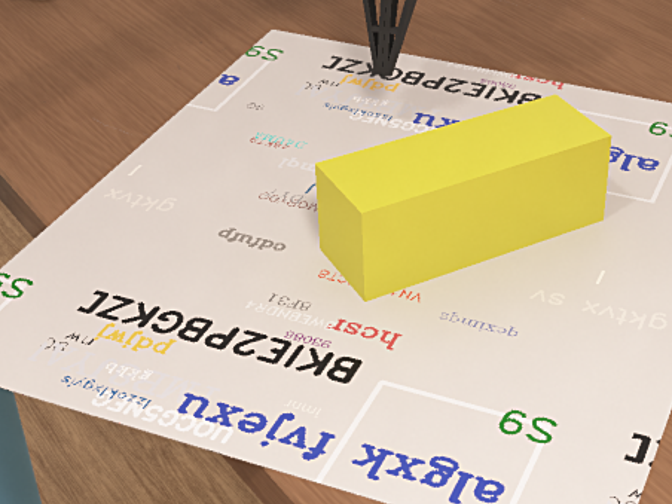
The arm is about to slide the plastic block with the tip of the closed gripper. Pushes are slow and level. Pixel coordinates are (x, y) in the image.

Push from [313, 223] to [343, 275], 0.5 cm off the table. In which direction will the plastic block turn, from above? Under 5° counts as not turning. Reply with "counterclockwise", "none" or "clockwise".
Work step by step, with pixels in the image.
In the image, it goes mostly down.
The center of mass is at [465, 192]. Projected to the push's height, it's at [464, 227].
The push's line passes left of the center of mass.
Pushing down, left of the center of mass, turns it counterclockwise.
Answer: counterclockwise
